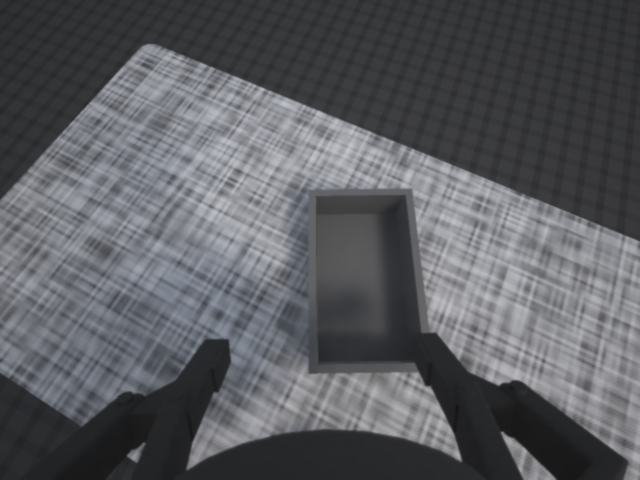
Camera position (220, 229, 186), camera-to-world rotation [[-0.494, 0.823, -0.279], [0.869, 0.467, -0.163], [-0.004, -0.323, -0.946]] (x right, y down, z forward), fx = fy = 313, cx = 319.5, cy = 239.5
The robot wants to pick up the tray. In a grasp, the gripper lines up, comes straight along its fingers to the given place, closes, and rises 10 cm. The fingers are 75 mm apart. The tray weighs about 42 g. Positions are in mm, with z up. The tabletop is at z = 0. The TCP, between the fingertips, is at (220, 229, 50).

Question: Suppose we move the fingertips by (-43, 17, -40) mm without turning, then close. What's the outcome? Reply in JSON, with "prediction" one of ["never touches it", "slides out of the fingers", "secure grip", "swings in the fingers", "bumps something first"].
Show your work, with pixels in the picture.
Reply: Open fingertips: (318, 294) and (451, 290)
Their height above the table: 10 mm
Way in: a finger hits the tray at (308, 329).
Answer: {"prediction": "bumps something first"}

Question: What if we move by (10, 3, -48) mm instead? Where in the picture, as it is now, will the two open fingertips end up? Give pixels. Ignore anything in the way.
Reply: (248, 368) and (386, 364)

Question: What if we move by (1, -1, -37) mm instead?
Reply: (247, 350) and (390, 346)

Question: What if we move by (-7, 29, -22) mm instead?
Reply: (303, 368) and (462, 363)

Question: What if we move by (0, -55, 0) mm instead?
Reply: (127, 284) and (297, 279)
